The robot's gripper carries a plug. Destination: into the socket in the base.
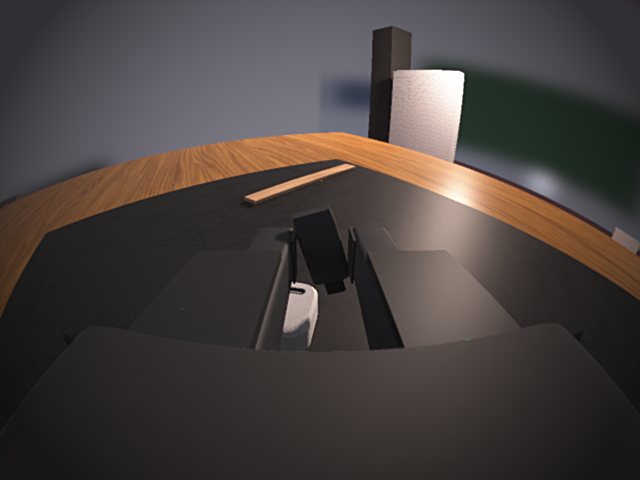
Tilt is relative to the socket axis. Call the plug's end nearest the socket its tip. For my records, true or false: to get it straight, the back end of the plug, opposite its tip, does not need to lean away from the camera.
True
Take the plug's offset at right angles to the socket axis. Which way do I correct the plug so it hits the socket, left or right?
left
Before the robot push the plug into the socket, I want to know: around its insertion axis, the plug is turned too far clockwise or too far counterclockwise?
Too far counterclockwise
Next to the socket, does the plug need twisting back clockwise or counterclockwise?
clockwise
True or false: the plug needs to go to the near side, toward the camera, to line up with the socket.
False
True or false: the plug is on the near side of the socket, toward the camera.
True
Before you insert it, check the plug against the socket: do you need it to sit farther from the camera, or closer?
Farther
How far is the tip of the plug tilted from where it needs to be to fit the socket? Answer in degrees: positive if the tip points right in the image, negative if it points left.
+17°
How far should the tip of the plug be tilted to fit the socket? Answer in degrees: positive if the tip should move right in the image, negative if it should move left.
-17°
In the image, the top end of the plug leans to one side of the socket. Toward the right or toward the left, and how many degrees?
Toward the left, 17°
